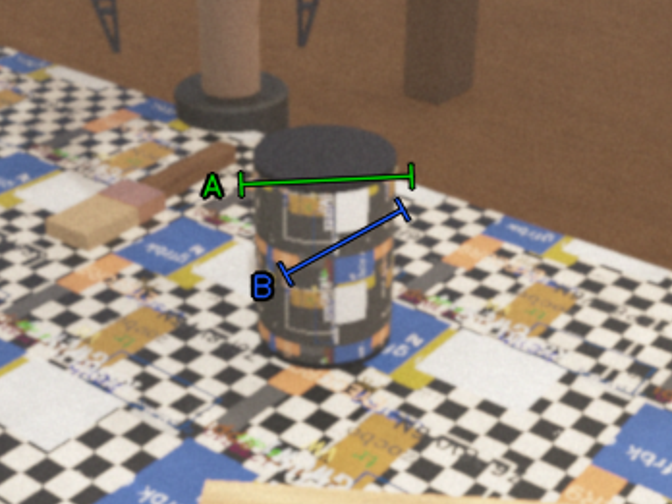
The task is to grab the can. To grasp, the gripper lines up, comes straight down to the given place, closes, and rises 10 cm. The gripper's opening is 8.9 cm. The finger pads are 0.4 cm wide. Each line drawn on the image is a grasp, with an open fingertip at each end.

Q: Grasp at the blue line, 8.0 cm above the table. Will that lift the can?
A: No.
